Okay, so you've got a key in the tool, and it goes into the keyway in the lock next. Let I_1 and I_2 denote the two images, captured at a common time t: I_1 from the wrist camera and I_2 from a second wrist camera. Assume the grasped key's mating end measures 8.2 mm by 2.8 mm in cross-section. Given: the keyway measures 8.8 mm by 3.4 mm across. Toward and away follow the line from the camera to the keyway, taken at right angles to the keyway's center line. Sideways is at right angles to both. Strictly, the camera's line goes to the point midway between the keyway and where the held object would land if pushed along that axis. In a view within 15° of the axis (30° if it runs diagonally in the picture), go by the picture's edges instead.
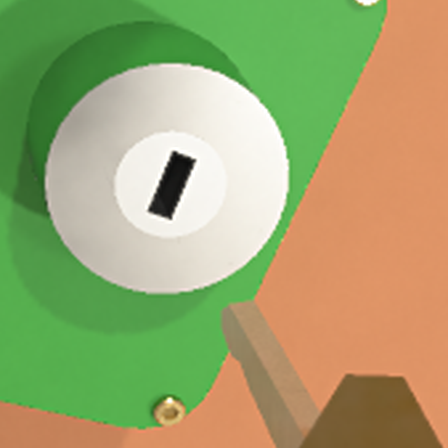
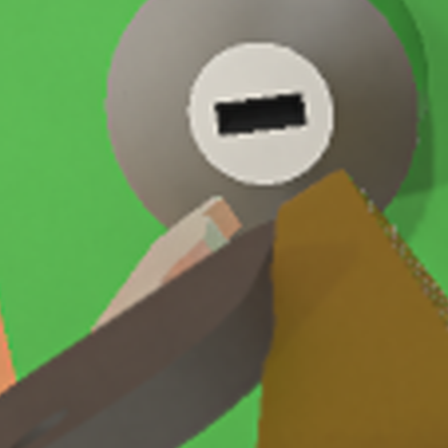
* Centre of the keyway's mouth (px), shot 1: (171, 185)
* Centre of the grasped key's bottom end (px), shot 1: (233, 318)
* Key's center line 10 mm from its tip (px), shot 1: (263, 371)
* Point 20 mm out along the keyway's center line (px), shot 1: (212, 263)
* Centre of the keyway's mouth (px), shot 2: (260, 114)
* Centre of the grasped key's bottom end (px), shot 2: (211, 219)
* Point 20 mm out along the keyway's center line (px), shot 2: (227, 171)
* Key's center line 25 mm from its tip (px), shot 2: (156, 306)
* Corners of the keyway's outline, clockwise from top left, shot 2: (213, 103), (302, 91), (308, 125), (219, 136)
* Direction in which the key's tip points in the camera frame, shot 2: [0.12, -0.33, 0.94]
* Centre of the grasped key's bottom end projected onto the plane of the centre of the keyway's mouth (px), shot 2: (267, 120)
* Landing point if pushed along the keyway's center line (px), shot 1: (165, 187)
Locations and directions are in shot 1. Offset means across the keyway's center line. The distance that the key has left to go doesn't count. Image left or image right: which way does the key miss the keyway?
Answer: Image left
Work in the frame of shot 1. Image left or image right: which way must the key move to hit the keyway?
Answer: Image right
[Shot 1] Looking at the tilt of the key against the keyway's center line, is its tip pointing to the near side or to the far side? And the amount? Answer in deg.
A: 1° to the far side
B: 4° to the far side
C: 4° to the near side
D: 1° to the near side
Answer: C
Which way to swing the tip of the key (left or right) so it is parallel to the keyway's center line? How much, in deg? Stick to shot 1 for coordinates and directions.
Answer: 1° right
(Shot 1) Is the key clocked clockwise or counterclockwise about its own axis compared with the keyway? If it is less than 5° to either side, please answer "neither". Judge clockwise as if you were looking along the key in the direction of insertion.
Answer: Counterclockwise
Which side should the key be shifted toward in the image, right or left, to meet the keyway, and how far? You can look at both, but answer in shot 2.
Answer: Left, 0.8 mm
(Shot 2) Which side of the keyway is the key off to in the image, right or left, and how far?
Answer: Right, 0.8 mm
